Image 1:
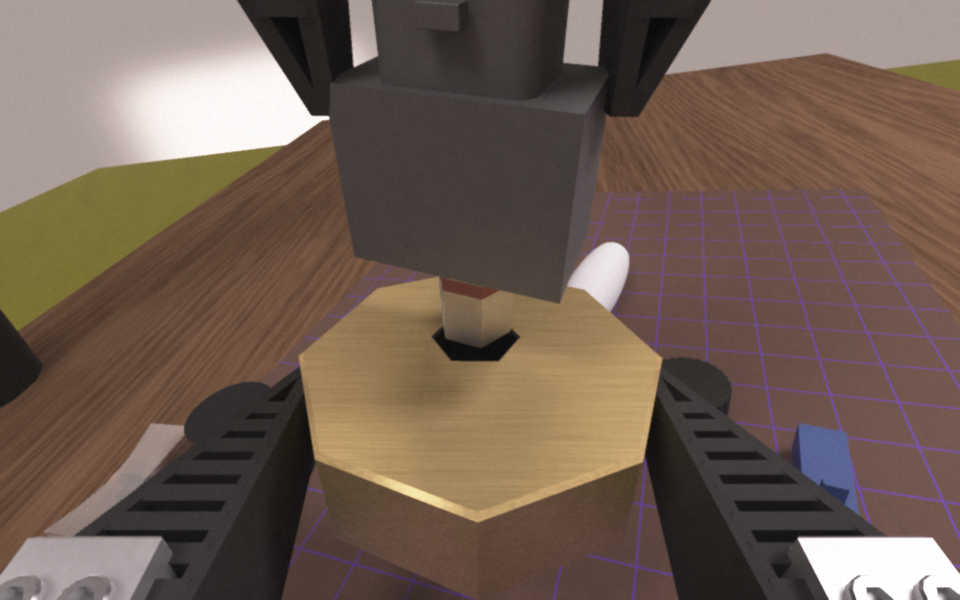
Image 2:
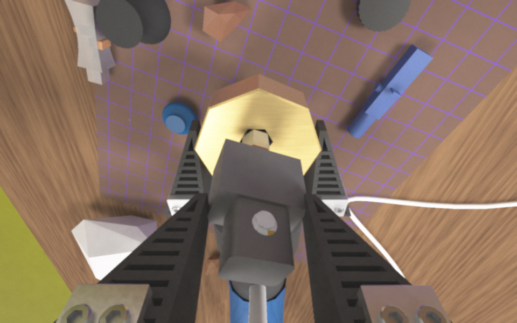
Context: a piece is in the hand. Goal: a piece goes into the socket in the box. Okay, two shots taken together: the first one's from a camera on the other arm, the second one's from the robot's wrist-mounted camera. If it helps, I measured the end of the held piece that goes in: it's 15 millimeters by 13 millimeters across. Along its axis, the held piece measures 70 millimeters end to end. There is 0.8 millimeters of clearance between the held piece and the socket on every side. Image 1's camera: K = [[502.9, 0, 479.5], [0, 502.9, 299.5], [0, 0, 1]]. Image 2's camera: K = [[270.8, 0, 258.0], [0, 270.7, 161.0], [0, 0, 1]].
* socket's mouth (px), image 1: x=475, y=336
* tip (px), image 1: x=475, y=323
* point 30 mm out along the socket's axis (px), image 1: x=475, y=193
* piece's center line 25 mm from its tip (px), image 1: x=474, y=214
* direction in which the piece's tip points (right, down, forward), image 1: [0.00, 0.78, 0.63]
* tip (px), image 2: x=256, y=140
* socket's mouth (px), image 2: x=256, y=141
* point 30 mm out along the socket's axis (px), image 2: x=256, y=178
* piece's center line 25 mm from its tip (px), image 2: x=255, y=174
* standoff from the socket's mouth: 1.7 mm
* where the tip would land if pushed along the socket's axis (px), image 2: x=256, y=138
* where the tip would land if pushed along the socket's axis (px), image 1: x=475, y=330
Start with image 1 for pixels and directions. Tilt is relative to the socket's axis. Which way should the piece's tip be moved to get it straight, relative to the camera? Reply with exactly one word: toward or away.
toward
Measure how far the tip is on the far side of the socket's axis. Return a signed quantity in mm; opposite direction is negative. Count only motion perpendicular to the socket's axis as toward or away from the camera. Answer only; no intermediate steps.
2.1
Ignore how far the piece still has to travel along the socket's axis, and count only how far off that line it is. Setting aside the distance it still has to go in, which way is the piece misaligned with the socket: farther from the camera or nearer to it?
Farther
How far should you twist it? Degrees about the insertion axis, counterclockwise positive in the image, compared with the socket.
+20
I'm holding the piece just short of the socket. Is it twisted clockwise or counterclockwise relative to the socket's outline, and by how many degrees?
Clockwise, 20 degrees.
